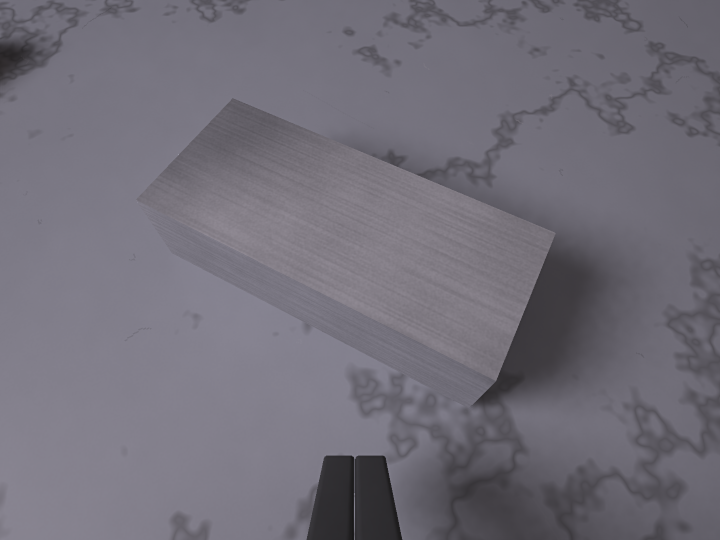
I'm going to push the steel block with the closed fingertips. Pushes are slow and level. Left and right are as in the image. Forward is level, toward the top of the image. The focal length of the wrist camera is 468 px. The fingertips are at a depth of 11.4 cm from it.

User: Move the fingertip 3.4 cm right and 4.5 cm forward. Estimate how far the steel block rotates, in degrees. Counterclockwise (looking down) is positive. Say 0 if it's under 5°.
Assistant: 19
